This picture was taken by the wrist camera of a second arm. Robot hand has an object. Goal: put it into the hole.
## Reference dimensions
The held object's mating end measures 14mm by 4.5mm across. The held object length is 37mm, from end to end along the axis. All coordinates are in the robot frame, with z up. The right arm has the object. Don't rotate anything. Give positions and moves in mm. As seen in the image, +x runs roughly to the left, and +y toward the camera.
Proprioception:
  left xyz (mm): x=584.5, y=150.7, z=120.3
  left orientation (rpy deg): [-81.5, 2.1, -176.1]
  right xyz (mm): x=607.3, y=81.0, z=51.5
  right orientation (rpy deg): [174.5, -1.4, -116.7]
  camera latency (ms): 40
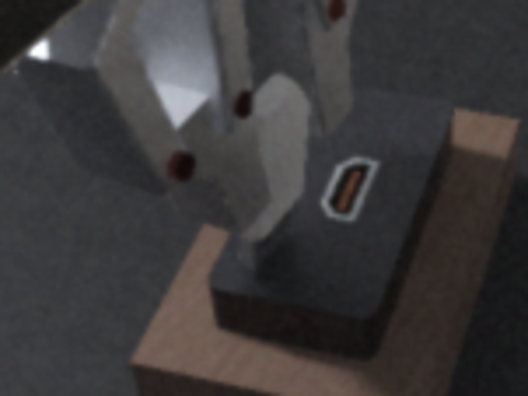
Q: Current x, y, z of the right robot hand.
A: x=607.3, y=81.0, z=51.5
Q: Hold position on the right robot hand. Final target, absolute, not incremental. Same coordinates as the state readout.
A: x=607.3, y=81.0, z=51.5
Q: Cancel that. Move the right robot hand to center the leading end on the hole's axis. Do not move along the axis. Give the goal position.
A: x=593.3, y=64.6, z=51.5
